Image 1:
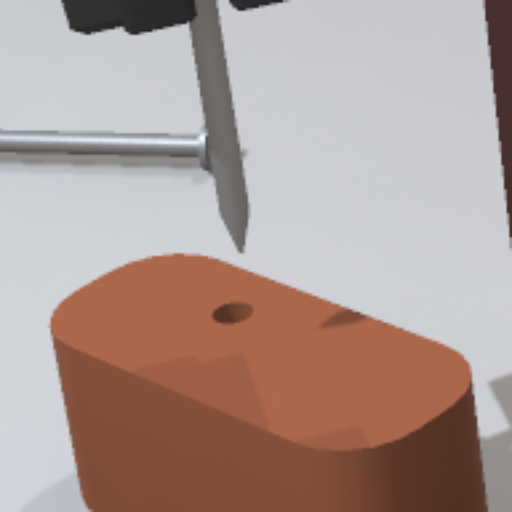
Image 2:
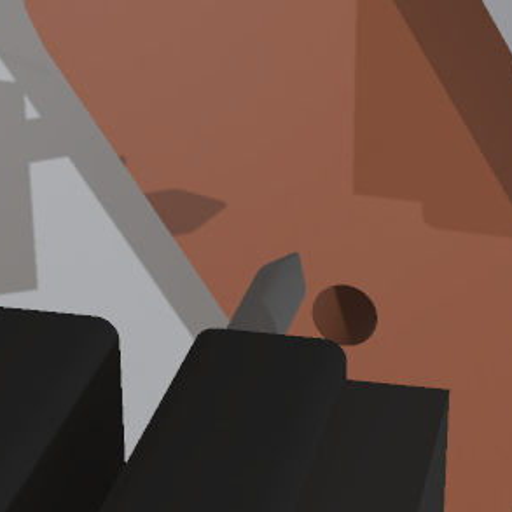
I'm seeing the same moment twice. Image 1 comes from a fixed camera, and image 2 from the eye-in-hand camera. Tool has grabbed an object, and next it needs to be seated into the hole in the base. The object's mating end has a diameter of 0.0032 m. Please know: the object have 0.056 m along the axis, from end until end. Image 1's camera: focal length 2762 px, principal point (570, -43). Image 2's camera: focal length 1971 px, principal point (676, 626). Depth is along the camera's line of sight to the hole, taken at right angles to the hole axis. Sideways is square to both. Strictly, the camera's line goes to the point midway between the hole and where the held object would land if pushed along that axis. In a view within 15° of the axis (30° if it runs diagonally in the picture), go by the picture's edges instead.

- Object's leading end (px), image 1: (241, 252)
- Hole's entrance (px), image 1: (232, 312)
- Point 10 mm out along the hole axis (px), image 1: (220, 232)
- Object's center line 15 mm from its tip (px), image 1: (220, 123)
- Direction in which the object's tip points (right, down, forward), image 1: [0.10, 0.93, 0.35]
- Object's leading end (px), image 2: (296, 255)
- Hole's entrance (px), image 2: (344, 315)
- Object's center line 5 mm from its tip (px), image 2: (279, 287)
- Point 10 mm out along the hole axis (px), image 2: (316, 372)
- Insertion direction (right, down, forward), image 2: [0.04, -0.51, 0.86]
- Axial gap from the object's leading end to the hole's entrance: 11.8 mm
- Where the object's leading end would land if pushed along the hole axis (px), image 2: (331, 194)
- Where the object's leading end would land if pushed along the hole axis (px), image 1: (256, 348)
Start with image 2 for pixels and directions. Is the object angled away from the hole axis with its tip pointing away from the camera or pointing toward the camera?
Toward
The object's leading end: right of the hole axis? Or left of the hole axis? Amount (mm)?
4.6 mm left
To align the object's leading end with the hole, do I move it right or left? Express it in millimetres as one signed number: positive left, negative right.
-4.6
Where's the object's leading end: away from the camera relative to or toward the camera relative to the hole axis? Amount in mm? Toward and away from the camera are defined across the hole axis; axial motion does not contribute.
7.5 mm toward
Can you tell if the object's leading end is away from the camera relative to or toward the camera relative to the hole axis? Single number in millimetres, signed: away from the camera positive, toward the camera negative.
-7.5
